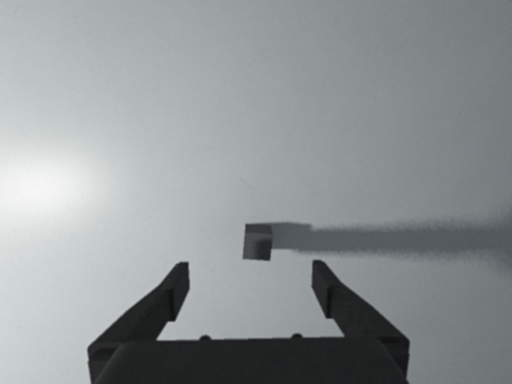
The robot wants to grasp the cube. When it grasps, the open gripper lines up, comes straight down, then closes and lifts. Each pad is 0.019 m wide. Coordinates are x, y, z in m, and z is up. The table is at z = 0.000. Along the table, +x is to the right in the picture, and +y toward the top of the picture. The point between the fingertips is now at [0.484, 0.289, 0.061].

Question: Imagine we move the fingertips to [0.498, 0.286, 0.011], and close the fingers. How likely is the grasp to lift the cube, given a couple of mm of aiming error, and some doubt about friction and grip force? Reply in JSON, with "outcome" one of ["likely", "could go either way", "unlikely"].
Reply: {"outcome": "likely"}

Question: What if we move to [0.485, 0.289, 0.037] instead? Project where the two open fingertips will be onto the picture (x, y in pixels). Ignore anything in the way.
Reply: [198, 259] and [304, 258]

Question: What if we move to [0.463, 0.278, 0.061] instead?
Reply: [159, 289] and [281, 287]

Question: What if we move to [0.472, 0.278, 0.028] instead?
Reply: [186, 266] and [286, 265]

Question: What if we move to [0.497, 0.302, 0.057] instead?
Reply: [208, 255] and [328, 253]

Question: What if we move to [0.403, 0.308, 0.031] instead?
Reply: [98, 234] and [205, 233]

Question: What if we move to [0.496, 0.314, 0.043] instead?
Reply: [209, 232] and [321, 231]

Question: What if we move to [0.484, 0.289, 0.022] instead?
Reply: [201, 251] and [299, 250]
